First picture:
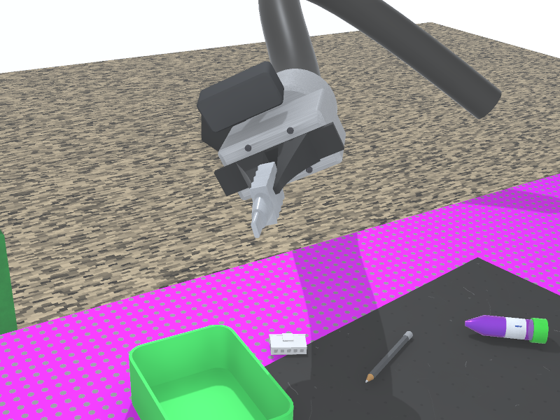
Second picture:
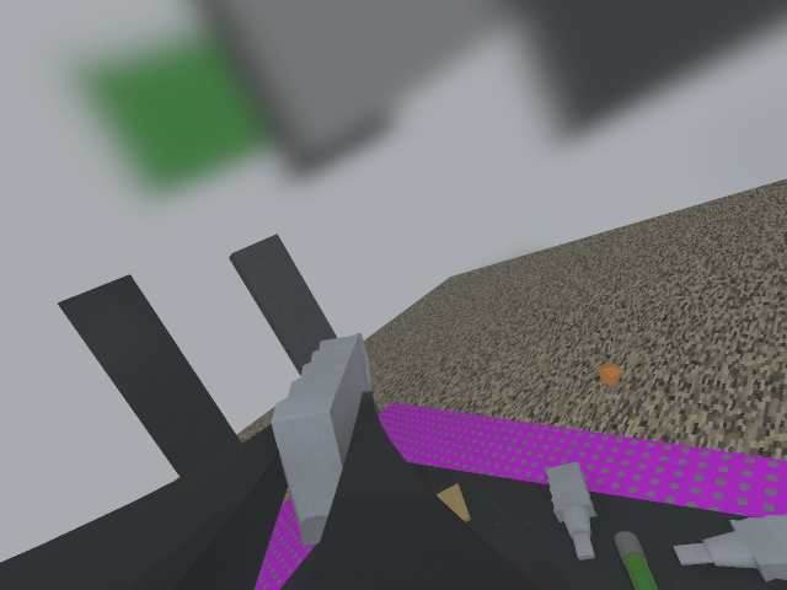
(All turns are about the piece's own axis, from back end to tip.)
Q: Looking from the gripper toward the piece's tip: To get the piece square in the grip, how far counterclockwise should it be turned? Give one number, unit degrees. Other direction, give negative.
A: -10
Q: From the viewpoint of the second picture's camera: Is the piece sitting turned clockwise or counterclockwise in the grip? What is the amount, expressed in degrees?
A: 10 degrees counterclockwise
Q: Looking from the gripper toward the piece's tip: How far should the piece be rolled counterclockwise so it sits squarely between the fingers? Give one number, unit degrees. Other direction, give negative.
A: -10
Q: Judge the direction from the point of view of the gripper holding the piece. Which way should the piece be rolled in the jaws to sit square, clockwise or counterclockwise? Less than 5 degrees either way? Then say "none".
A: Clockwise
